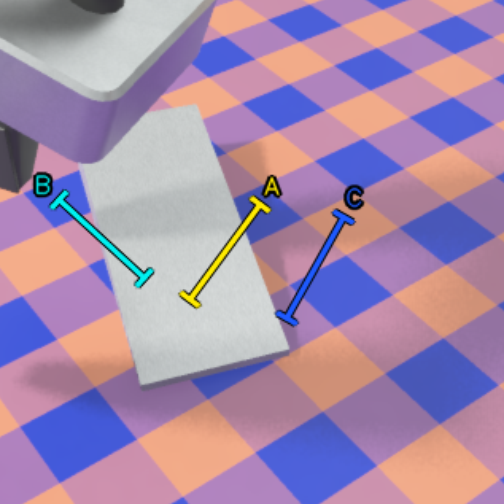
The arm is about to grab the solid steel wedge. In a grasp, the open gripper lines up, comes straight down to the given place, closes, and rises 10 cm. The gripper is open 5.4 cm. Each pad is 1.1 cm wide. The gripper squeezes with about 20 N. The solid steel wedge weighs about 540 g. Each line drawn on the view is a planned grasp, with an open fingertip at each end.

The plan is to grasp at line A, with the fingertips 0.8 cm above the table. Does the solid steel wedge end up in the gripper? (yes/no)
no
